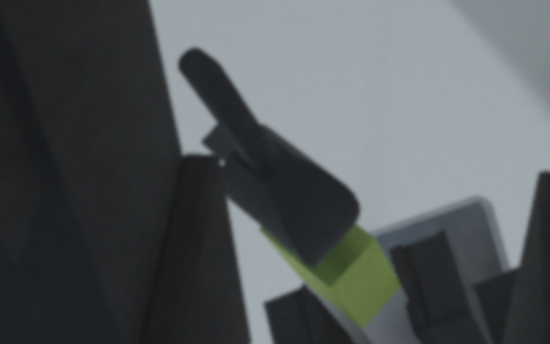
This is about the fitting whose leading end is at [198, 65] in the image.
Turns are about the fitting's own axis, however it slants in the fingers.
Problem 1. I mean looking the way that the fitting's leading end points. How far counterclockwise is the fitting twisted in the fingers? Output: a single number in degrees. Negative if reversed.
-31

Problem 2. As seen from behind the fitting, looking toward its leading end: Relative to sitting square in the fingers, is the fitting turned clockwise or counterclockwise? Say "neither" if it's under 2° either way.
clockwise

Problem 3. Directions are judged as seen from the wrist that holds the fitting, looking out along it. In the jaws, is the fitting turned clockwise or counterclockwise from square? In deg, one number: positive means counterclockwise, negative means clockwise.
-31

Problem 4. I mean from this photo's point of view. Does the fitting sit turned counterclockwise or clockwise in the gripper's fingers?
counterclockwise
